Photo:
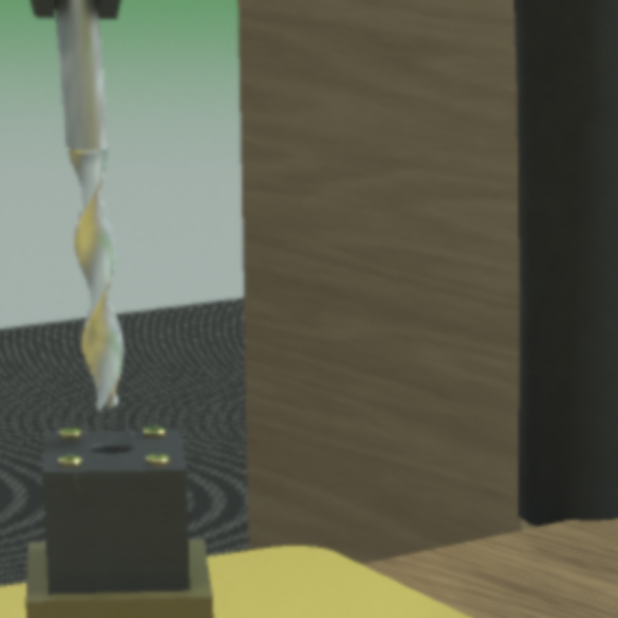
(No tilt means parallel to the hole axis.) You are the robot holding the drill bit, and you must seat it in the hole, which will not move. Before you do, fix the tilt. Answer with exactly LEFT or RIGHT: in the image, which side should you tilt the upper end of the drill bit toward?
RIGHT
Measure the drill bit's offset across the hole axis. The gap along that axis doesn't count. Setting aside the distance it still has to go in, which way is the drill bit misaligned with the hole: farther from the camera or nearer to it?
Farther
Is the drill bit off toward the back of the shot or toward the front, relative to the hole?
Toward the back
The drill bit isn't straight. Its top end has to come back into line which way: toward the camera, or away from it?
away
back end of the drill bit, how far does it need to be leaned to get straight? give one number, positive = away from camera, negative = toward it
+6°
